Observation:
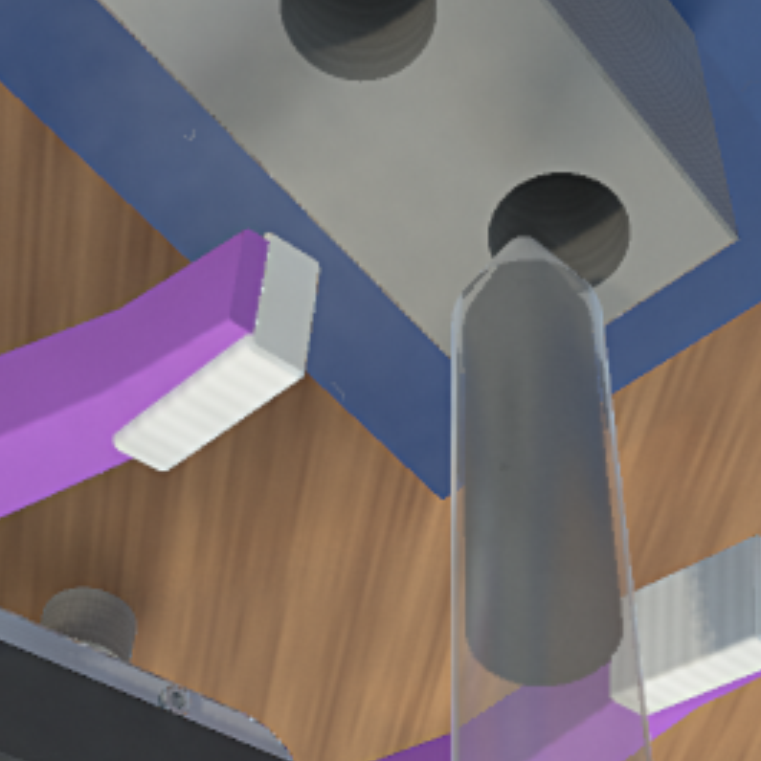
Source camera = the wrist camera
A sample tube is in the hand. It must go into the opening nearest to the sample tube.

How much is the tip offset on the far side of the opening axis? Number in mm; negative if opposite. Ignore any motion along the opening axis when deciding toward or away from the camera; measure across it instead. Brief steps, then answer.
Tip at (523, 251), opening at (559, 236)
Gap along the axis ≈ 9.6 mm
Pushed straight in, it lands at (520, 203)
Its miss has a component of 36.0 px toward the camera
Scale that way ≈ 8.15 px/mm
Offset = 36.0 / 8.15 = 4.4 mm
Answer: -4.4
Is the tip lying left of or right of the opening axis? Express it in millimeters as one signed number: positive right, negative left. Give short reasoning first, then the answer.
Tip at (523, 251), opening at (559, 236)
Gap along the axis ≈ 9.6 mm
Pushed straight in, it lands at (520, 203)
Its miss has a component of 36.2 px left
Scale that way ≈ 9.33 px/mm
Offset = 36.2 / 9.33 = 3.9 mm
Answer: -3.9
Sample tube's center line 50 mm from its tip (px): (541, 577)
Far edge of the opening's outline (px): (562, 296)
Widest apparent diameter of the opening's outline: 143 px
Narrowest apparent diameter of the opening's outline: 123 px
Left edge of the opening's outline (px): (488, 241)
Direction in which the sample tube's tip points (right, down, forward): [0.00, -0.68, 0.73]
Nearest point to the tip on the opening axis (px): (563, 285)
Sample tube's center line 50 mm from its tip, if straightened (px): (540, 580)
